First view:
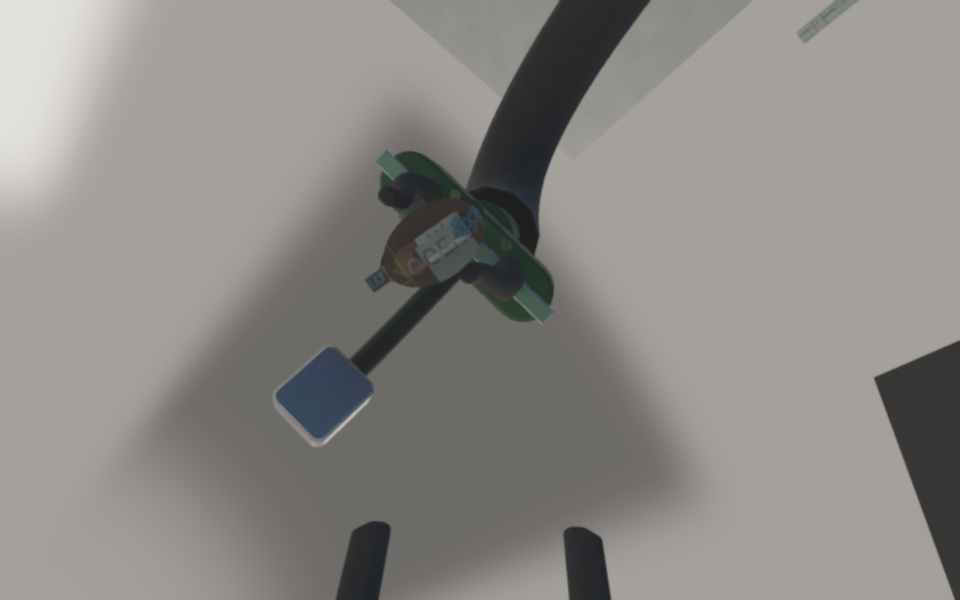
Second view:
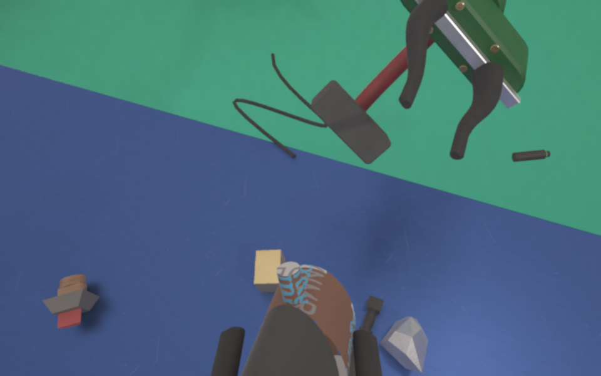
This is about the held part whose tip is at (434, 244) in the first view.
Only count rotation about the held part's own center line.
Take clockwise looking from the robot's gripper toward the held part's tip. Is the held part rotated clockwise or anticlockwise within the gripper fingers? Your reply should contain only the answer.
Anticlockwise
